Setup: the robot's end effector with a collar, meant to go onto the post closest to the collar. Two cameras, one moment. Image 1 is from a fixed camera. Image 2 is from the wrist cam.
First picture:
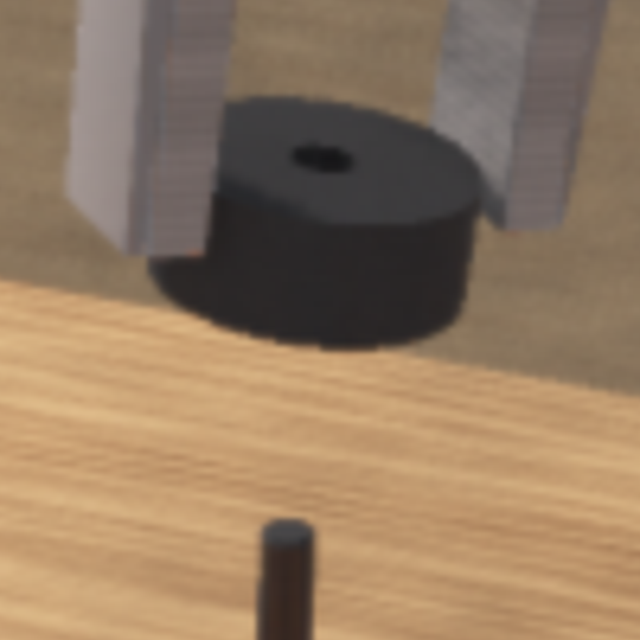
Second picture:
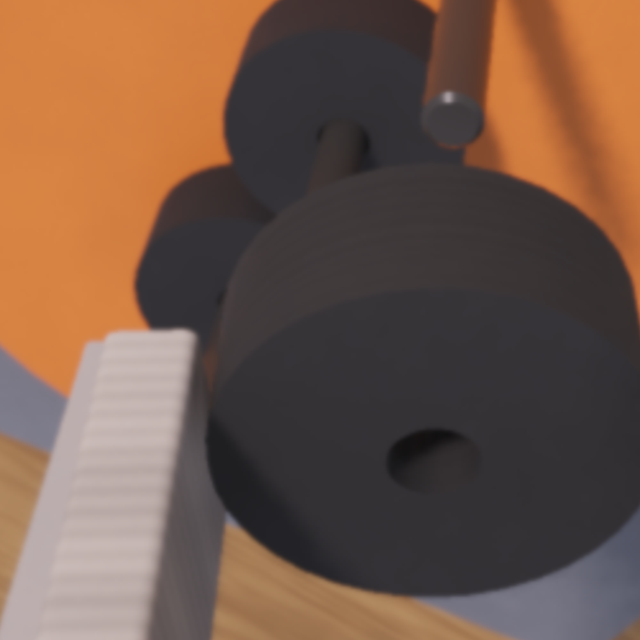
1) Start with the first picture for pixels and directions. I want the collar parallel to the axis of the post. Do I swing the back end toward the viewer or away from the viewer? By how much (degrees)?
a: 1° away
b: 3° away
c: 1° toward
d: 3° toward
d

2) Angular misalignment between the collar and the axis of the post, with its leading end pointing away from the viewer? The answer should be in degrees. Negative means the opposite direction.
-3

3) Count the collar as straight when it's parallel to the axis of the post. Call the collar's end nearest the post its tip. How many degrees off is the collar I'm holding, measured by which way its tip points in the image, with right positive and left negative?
-5°

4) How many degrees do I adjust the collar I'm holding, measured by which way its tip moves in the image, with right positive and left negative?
5°

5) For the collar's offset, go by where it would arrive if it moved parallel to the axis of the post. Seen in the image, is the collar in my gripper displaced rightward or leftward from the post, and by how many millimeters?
Rightward, 0.7 mm

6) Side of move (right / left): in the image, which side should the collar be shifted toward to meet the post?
Left
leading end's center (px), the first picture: (305, 282)
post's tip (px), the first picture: (288, 528)
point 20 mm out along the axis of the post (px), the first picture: (294, 394)
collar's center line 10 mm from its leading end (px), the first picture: (315, 210)
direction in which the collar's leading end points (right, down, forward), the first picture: [-0.12, 0.91, 0.40]
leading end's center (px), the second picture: (431, 334)
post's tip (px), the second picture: (452, 124)
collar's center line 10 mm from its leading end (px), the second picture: (433, 406)
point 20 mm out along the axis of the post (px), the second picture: (438, 229)
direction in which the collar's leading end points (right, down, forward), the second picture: [-0.02, -0.73, 0.69]
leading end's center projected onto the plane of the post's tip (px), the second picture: (457, 128)
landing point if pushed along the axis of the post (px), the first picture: (294, 529)
